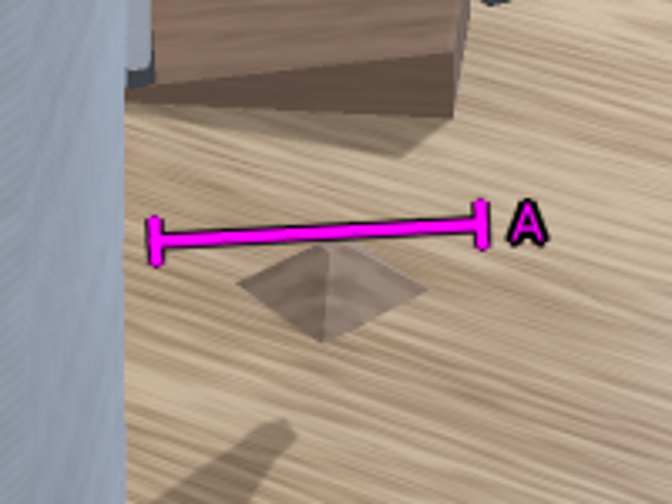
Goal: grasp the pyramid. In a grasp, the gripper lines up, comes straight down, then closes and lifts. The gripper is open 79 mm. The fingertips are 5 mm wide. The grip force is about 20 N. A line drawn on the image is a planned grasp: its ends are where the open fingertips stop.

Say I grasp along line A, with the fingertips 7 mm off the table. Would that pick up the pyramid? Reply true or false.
false
